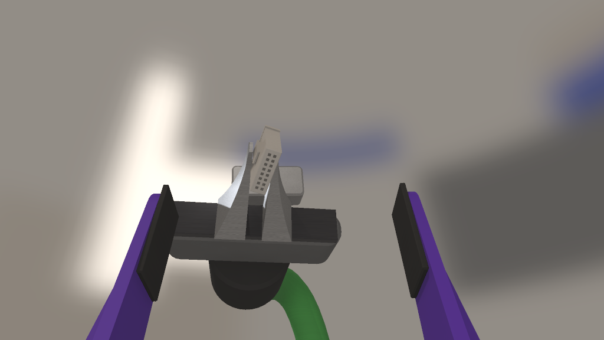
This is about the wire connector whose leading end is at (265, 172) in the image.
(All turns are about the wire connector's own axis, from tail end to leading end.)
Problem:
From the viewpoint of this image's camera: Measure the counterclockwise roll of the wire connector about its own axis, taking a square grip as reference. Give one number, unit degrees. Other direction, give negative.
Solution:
-14
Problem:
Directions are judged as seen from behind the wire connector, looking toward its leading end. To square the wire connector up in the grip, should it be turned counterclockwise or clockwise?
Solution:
Clockwise
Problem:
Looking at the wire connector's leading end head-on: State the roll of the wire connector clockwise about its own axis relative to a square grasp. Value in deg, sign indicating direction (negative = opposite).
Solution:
14
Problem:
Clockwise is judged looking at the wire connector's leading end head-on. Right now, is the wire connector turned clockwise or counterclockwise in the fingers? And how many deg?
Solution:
14° clockwise
